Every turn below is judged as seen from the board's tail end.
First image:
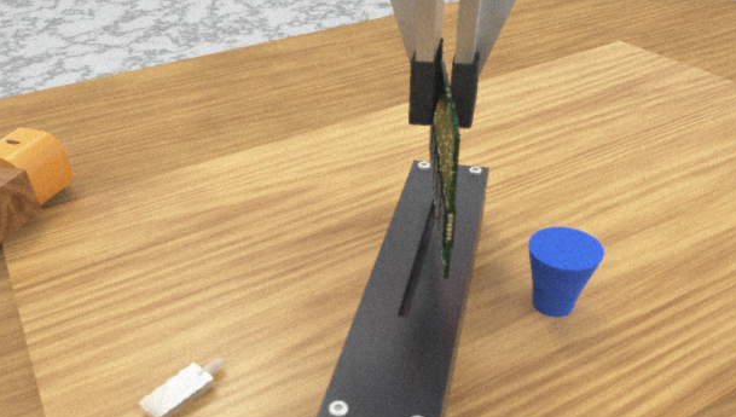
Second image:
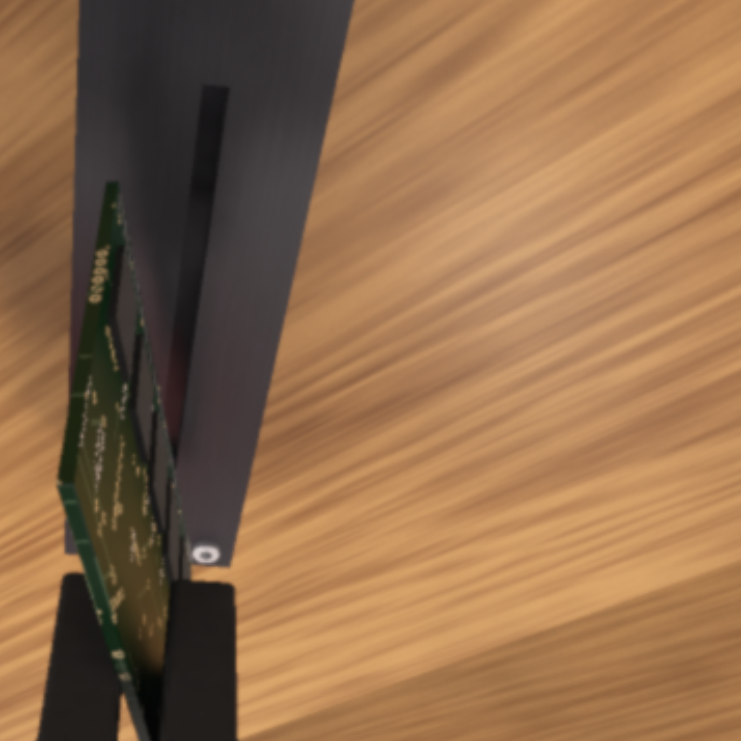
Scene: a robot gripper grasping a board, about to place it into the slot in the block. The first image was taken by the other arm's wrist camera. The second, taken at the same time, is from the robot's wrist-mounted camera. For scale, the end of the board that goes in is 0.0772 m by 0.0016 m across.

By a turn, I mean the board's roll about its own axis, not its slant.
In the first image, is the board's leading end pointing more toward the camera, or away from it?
away
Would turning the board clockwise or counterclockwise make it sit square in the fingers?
clockwise
